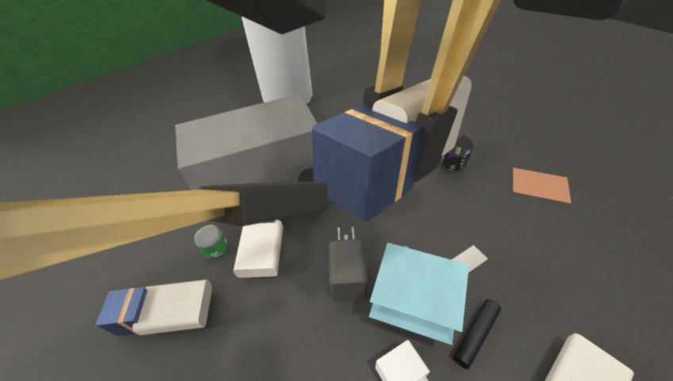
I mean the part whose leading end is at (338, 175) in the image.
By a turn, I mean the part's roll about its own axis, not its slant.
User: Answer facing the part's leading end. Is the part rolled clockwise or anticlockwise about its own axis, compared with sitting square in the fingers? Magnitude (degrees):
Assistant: Anticlockwise, 5°
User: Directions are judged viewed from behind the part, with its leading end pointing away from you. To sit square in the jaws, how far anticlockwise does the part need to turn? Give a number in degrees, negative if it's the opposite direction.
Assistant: 5
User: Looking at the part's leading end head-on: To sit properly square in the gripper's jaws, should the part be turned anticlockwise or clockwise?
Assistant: Clockwise
